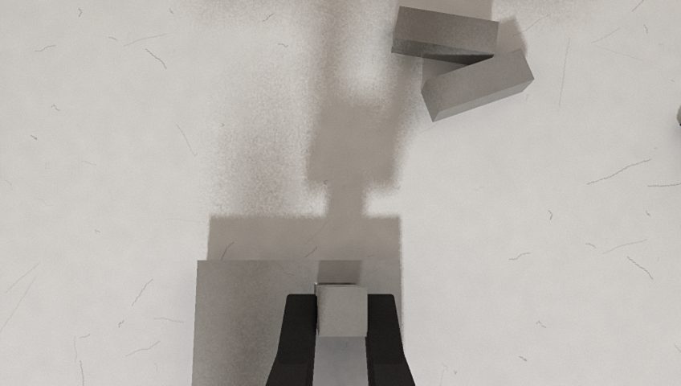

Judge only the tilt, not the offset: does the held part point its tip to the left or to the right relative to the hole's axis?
Left
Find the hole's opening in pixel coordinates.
(335, 304)
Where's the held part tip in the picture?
(335, 304)
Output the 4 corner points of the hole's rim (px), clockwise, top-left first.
(315, 284), (354, 284), (354, 324), (315, 324)
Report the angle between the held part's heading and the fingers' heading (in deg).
31°
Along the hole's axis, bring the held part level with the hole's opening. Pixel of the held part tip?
(335, 304)
